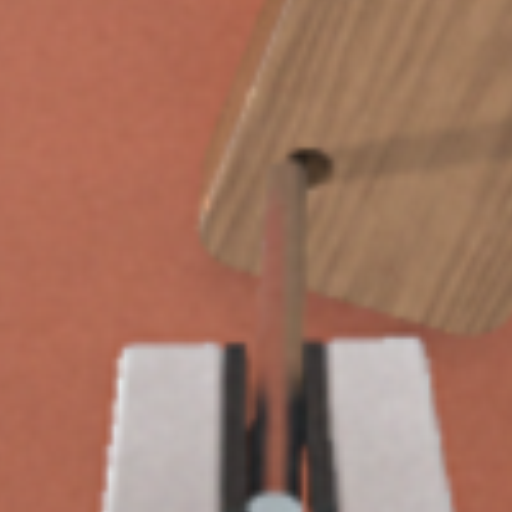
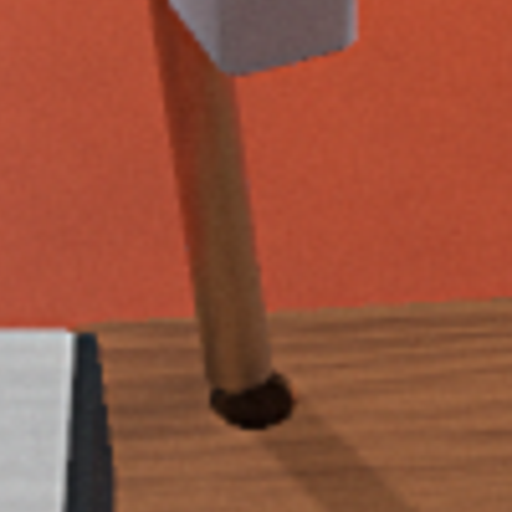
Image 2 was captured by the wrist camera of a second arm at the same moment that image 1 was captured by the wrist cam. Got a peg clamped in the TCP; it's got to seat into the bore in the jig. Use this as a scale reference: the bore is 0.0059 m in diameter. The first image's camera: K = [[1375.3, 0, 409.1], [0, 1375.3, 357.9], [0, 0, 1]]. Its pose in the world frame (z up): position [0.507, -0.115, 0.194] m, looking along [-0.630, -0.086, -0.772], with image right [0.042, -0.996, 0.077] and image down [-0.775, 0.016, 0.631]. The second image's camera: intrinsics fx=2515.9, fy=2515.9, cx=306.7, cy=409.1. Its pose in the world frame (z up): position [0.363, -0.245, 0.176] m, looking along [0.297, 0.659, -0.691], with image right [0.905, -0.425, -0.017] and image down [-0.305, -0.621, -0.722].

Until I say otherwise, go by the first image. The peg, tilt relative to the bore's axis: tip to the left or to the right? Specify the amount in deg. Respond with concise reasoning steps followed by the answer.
Tip at (287, 177)
50 mm back along its center line: (276, 473)
If it were straight, that would be at (291, 451)
The difference has a component of 16.8 px to the left
At about 10.34 px/mm, that's 16.8 / 10.34 = 1.6 mm
Its tail end leans asin(1.6 / 50) = 2° that way, so its tip points to the right
Answer: right, 2°

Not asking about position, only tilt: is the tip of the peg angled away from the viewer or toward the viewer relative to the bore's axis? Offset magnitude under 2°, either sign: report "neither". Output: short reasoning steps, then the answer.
If it were straight, the peg would be seen about 32° from end-on
It's seen about 35° from end-on
Its tail end leans 35 - 32 = 3° away from the viewer, so its tip points toward the viewer
Answer: toward
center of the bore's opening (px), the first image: (307, 171)
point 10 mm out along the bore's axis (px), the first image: (309, 215)
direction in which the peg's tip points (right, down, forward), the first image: [-0.04, -0.68, 0.73]
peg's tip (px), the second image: (238, 367)
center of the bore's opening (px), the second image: (254, 398)
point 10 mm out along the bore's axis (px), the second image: (250, 299)
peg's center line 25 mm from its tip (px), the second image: (201, 102)
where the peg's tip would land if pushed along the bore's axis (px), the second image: (239, 379)
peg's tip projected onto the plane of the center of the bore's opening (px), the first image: (287, 172)

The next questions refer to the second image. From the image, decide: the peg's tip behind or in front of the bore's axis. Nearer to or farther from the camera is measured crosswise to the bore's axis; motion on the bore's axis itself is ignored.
behind

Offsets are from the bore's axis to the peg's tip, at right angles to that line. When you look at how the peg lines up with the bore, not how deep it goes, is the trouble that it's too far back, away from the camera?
Yes

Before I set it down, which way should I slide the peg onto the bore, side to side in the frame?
Right

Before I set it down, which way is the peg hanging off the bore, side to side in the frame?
Left
